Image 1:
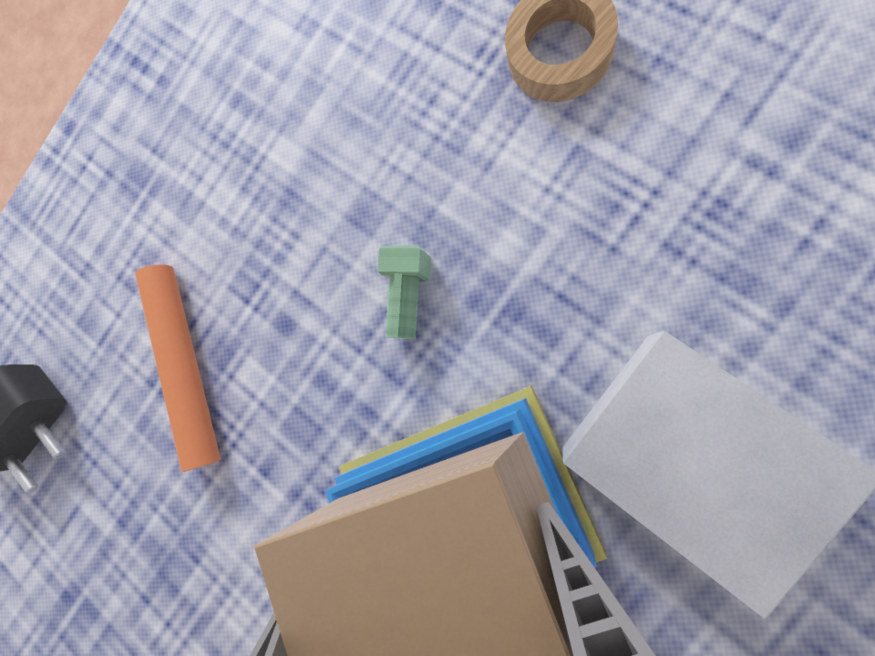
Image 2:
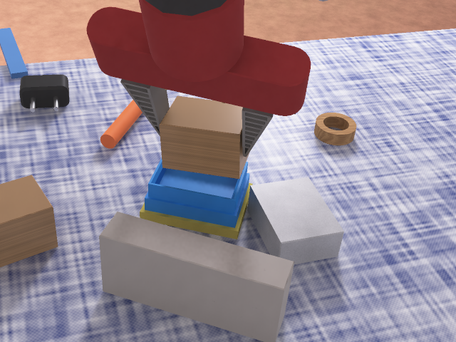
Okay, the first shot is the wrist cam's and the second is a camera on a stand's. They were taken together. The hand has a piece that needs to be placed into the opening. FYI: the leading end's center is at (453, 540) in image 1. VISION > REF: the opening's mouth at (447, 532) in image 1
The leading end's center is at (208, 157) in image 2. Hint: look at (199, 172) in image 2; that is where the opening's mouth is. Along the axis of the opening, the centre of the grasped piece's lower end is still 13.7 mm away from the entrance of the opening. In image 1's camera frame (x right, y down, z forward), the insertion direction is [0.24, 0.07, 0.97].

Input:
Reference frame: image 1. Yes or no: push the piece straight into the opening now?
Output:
No. Swing the piece's back end 4° to the right, pivoting on its leading end. Move the piece 4.6 mm to the left and 2.5 mm toward the bottom of the picture. Then slide it straight in.
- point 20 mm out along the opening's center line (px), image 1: (429, 558)
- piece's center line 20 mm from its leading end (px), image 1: (427, 574)
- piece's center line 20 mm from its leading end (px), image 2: (207, 133)
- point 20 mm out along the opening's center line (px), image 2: (200, 149)
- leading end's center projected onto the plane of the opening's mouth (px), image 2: (207, 173)
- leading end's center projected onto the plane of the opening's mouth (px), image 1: (463, 523)
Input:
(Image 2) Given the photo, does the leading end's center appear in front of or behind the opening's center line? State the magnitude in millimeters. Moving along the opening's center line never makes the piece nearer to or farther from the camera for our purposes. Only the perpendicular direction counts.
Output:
0.6 mm in front
